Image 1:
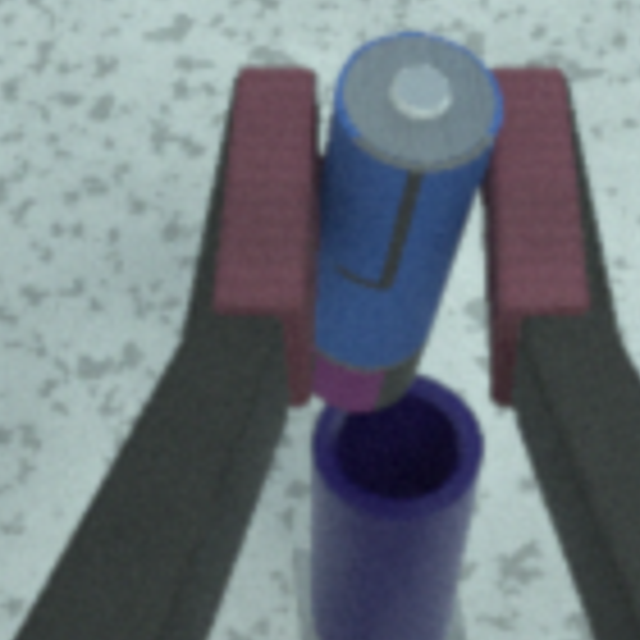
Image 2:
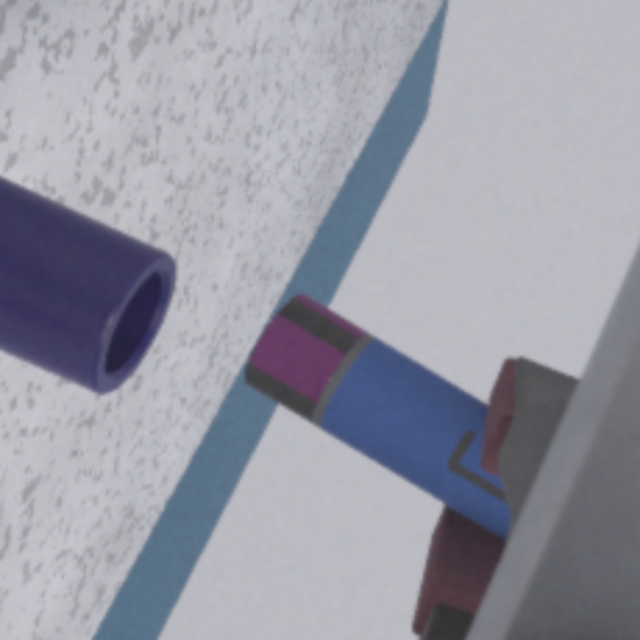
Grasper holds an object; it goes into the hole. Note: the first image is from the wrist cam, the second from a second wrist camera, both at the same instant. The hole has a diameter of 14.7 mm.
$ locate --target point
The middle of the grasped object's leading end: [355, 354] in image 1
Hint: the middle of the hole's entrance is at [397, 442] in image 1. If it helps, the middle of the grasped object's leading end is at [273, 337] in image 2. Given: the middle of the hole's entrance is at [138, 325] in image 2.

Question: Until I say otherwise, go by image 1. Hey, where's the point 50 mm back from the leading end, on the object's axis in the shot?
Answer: [419, 96]
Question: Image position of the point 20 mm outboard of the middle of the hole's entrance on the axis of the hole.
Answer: [406, 355]
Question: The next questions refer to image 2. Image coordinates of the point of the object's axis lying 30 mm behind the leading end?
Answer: [466, 454]
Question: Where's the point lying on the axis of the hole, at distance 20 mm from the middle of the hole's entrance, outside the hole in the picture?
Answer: [279, 388]
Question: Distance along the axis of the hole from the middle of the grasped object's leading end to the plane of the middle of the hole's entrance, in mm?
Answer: 16.4 mm
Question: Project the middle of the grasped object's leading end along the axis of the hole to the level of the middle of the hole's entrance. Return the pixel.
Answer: [158, 285]
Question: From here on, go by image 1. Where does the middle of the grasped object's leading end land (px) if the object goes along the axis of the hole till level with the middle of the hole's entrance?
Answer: [352, 425]
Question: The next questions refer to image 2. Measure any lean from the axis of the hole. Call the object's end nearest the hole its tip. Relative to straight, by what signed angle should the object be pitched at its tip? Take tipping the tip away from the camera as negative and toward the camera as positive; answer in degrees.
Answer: +4.0°
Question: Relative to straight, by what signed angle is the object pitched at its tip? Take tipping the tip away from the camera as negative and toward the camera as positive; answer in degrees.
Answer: -4.0°
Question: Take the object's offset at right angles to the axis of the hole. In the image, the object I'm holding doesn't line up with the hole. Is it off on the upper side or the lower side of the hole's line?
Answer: upper
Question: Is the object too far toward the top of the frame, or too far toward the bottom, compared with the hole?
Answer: Too far toward the top
